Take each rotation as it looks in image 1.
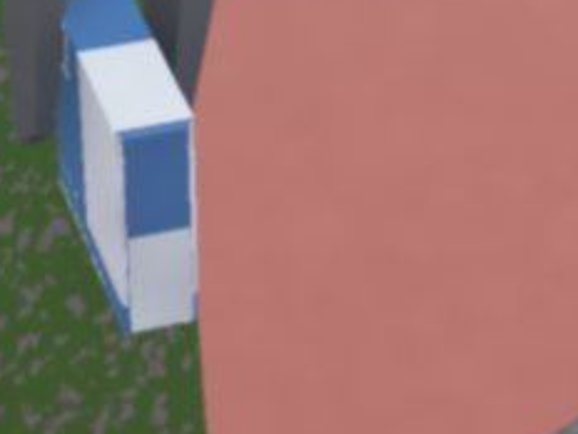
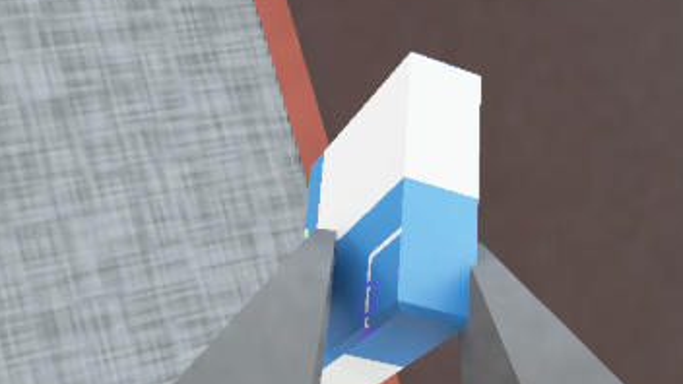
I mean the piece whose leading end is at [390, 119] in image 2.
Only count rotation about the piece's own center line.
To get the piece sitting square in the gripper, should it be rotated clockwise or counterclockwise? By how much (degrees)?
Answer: 22° clockwise
